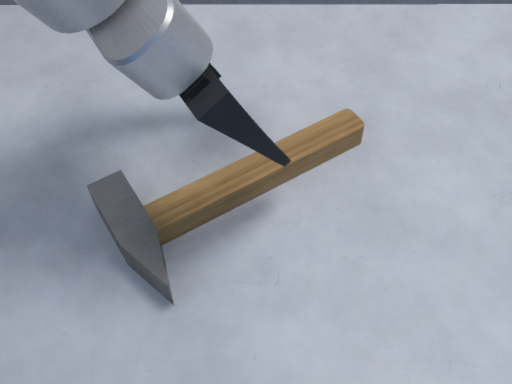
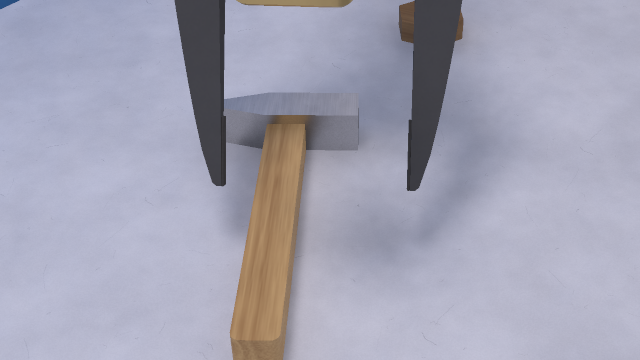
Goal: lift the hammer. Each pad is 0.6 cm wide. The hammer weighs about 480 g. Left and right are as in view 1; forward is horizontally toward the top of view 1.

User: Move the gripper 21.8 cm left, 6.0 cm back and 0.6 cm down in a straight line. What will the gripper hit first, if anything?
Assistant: Nothing
